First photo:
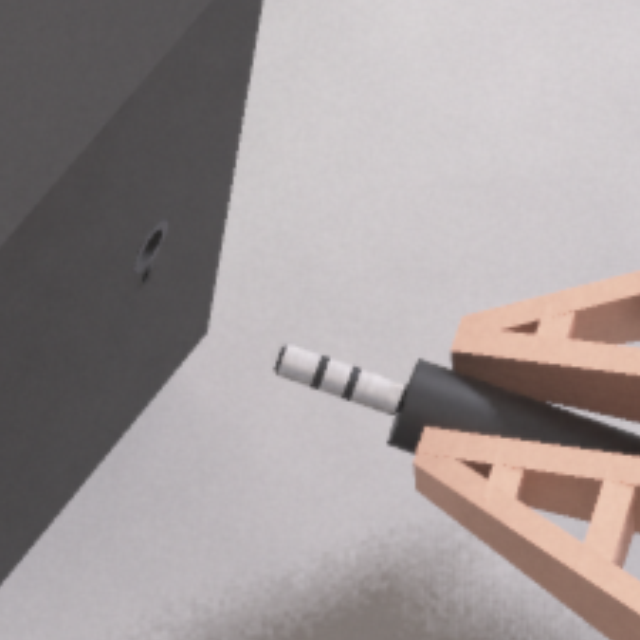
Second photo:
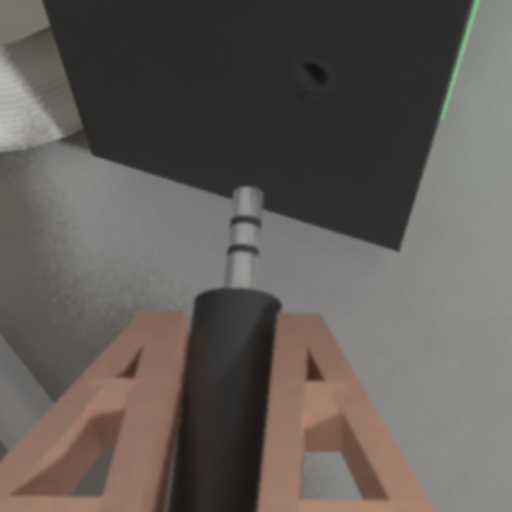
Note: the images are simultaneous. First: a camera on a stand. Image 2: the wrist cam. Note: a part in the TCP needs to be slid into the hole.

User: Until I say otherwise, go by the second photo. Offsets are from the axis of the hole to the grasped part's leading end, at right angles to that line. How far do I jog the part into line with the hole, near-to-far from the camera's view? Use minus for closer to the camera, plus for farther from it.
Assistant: -3 mm
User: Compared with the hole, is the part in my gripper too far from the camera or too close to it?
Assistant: It's too far from the camera.
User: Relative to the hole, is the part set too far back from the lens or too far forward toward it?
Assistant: Too far back from the lens, 3 mm.
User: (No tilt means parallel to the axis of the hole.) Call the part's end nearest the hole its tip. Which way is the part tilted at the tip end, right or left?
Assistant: Left
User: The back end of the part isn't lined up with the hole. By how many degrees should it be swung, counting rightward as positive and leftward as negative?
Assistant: -17.7°
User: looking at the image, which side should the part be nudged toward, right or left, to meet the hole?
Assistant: right
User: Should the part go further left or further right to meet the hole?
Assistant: right
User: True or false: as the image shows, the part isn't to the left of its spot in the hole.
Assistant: False
